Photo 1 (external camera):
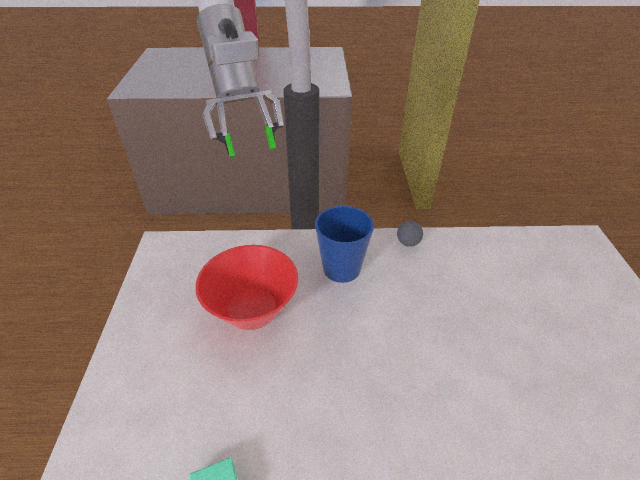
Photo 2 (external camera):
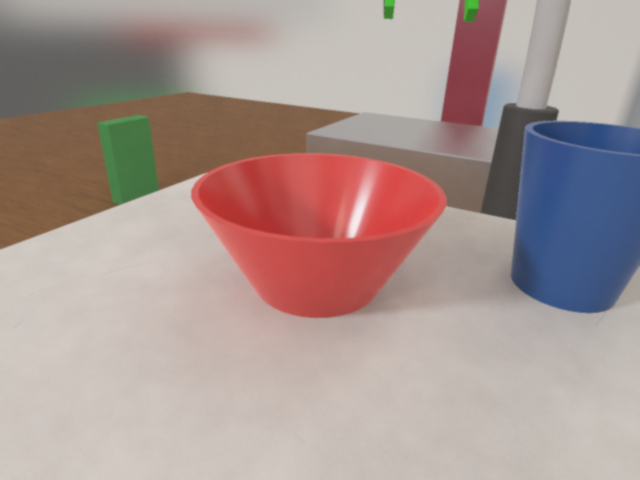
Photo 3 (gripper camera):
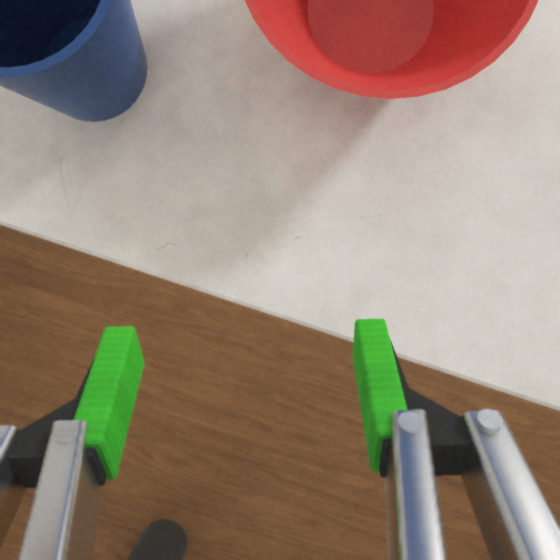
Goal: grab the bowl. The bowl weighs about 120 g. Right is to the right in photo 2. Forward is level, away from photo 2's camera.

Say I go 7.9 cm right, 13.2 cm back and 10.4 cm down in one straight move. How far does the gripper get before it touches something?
About 14.3 cm
